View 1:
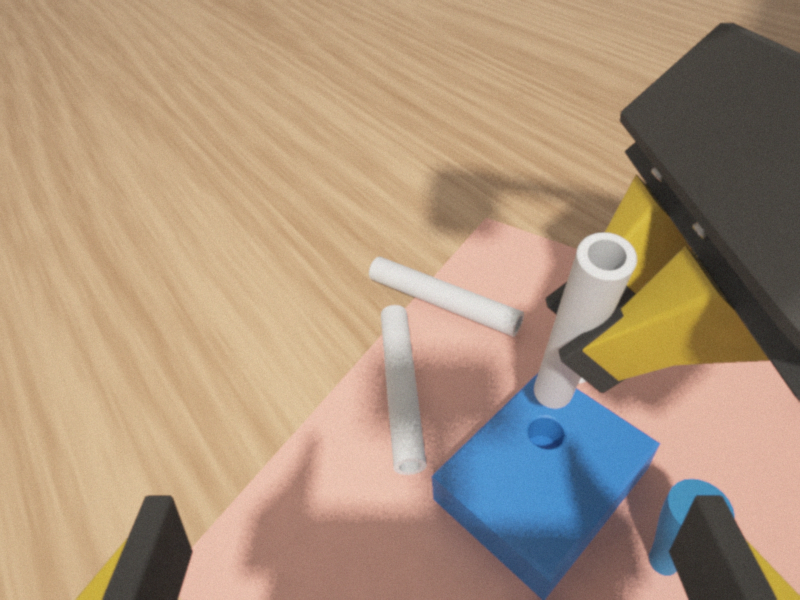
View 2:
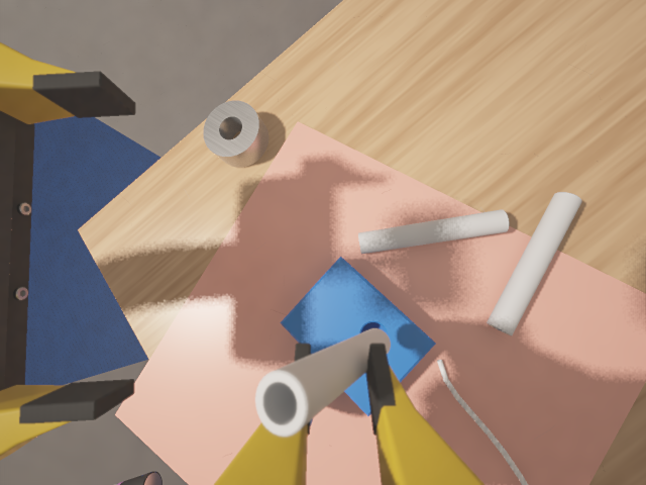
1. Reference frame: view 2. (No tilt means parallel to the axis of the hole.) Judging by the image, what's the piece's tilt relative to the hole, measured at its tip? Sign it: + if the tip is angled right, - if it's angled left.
13°
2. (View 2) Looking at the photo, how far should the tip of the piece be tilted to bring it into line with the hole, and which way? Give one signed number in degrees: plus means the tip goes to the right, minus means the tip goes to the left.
-13°
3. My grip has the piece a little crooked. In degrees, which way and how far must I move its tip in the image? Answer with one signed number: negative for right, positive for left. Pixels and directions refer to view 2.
13°
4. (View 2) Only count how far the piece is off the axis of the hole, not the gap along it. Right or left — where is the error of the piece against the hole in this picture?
Right
